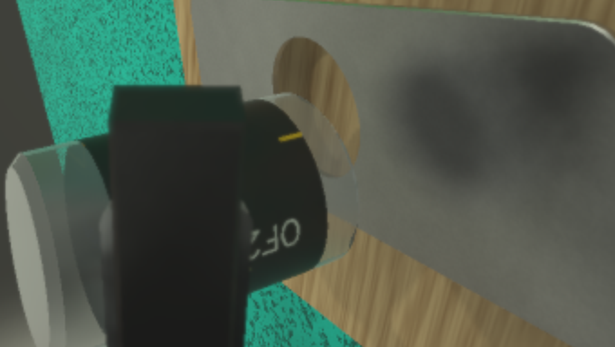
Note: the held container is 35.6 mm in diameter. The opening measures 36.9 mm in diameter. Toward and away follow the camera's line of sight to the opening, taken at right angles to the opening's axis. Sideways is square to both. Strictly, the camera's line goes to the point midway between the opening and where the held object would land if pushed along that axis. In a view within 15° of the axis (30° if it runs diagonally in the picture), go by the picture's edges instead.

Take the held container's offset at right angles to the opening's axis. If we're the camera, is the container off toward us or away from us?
toward us

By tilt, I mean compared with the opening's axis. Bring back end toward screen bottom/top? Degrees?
Toward screen bottom, 2°
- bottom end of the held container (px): (309, 173)
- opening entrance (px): (312, 106)
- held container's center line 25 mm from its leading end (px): (207, 203)
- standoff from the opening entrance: 18 mm
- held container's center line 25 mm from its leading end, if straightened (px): (207, 209)
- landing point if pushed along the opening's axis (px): (374, 150)
